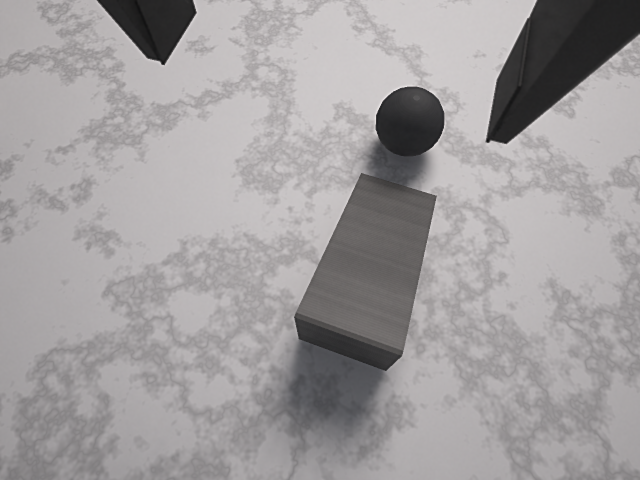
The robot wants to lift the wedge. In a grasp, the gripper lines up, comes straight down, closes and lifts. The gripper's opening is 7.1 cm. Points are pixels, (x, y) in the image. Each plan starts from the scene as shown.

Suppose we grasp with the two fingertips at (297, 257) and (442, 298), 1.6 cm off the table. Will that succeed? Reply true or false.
true

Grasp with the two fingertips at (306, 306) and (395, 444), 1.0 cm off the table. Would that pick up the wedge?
No.

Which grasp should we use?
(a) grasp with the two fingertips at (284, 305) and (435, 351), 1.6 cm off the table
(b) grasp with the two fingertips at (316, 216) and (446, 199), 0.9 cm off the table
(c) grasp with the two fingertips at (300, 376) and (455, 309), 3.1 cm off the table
(a)

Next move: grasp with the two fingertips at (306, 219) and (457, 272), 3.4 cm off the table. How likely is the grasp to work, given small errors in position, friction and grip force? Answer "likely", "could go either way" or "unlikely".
unlikely

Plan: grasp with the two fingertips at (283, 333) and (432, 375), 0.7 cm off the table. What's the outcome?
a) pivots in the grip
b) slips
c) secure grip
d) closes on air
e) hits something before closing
c

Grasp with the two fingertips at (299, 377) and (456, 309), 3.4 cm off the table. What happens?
It slips out as the fingers close.

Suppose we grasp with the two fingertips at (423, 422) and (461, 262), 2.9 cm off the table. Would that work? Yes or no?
No

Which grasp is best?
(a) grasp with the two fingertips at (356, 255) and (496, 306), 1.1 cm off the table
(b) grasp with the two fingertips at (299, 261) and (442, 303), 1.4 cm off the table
(b)
